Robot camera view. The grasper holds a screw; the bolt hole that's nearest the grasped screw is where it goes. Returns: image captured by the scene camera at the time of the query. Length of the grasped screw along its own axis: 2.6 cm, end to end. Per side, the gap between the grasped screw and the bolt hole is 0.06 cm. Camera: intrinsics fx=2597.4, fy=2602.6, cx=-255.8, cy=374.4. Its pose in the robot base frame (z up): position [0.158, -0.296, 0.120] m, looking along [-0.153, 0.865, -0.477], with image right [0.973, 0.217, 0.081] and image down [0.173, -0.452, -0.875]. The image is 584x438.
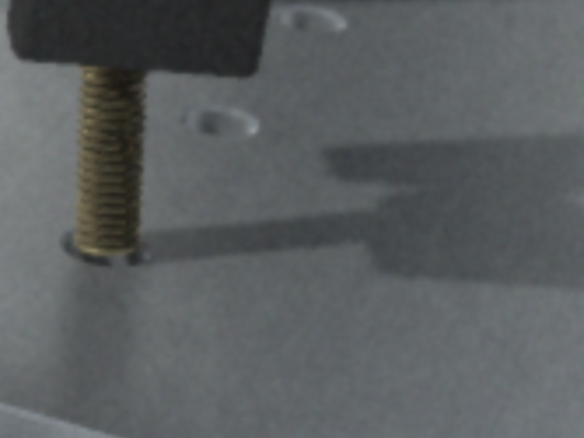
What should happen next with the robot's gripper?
Swing the screw's tail end 7 deg to the right and 6 deg nearer to the camera, pivoting on its tip. Shift the screw 0.9 mm further from the camera. Then slide it straight in.
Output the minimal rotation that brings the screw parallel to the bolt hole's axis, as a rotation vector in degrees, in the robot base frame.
[6, 7, 0]
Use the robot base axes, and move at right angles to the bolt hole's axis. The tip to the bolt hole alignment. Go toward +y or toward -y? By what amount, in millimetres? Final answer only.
+y, 0.9 mm
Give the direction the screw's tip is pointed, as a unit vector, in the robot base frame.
[0.12, -0.10, -0.99]
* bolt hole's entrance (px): [105, 247]
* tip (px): [107, 245]
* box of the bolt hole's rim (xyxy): [65, 229, 145, 264]
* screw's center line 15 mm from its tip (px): [113, 80]
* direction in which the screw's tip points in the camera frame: [0.02, 0.93, 0.37]
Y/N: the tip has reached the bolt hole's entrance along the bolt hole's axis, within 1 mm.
yes
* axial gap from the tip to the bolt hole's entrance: 0.6 mm
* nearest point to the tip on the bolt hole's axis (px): [106, 241]
